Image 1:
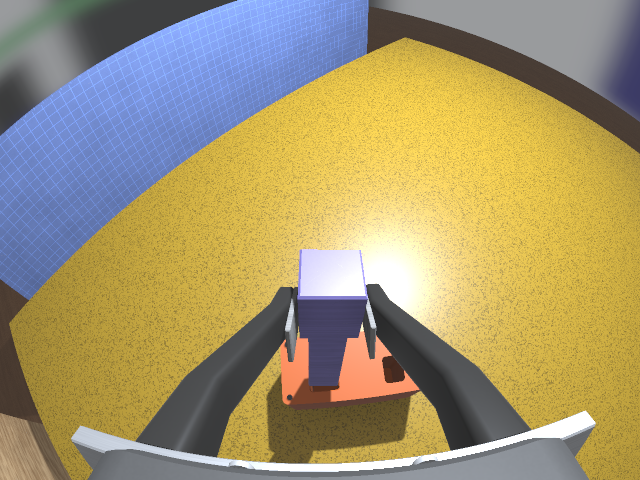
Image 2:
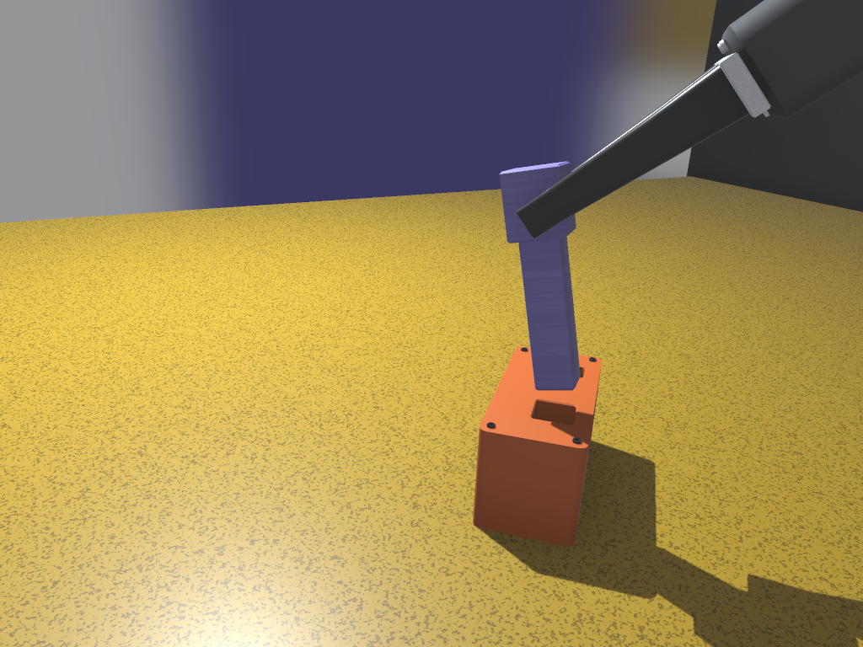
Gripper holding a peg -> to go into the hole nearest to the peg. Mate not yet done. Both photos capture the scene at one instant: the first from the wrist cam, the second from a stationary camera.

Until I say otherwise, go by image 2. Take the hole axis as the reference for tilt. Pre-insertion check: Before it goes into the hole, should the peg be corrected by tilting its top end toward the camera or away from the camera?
Its top end should be tilted 6° toward the camera.

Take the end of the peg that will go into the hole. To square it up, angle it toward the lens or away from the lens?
Away from the lens

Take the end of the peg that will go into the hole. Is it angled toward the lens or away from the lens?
Toward the lens

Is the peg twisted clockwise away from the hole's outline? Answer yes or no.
Yes

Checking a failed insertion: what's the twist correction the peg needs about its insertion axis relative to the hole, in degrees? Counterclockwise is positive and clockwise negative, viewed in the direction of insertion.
4°

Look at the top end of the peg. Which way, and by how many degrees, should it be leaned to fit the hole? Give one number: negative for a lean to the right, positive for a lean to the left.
-12°

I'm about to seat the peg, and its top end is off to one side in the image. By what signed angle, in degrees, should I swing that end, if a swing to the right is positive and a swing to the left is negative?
12°

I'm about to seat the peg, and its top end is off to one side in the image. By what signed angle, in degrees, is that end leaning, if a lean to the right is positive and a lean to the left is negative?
-12°
